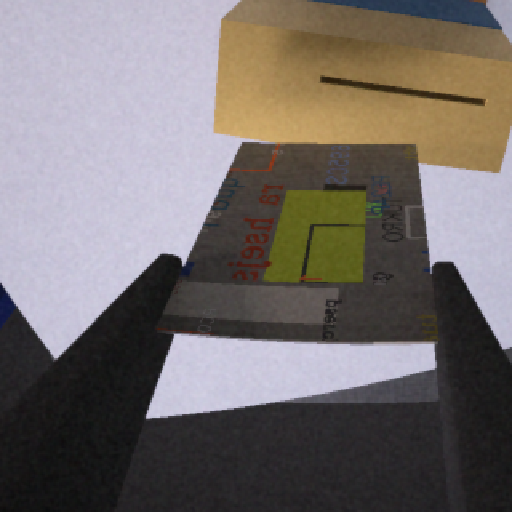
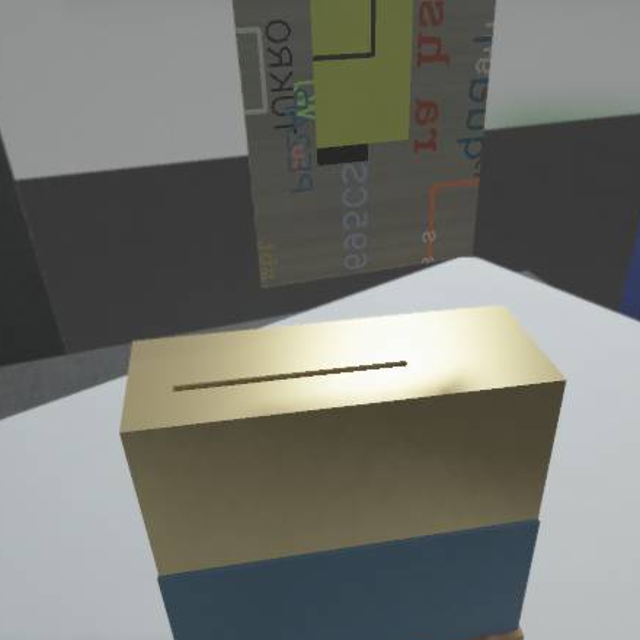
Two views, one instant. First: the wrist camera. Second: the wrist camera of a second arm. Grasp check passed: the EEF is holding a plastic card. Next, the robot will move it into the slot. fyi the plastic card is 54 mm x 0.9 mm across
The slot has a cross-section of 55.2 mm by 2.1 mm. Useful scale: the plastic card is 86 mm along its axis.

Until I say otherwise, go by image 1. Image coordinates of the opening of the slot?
[404, 91]

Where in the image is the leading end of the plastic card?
[328, 144]

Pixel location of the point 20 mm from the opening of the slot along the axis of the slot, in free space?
[406, 115]

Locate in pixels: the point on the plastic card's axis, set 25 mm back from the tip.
[320, 184]

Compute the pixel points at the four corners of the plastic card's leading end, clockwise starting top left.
[246, 142], [411, 143], [411, 146], [246, 144]

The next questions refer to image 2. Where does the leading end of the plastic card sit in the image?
[371, 270]

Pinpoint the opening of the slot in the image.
[292, 375]

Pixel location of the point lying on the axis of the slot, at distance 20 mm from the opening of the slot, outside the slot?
[286, 297]

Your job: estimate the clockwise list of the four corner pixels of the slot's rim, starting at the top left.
[174, 386], [403, 361], [405, 365], [174, 391]

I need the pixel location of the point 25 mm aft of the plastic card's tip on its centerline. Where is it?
[371, 162]

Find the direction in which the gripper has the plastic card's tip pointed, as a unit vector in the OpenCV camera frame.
[0.01, 0.80, 0.60]

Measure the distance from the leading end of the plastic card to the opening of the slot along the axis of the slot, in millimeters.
18.3 mm

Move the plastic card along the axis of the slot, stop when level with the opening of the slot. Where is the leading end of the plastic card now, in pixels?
[371, 338]

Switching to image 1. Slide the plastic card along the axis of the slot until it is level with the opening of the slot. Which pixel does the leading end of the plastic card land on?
[332, 121]

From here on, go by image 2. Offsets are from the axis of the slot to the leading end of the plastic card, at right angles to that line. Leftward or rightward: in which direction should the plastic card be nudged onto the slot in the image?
Leftward

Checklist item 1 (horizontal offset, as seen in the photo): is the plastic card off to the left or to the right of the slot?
Right

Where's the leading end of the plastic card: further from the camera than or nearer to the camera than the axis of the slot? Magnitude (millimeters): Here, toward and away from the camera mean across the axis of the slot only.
Further, 17.2 mm

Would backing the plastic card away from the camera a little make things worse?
Yes

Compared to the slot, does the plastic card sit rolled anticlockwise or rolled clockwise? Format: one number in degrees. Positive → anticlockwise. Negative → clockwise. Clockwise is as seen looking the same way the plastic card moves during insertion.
9
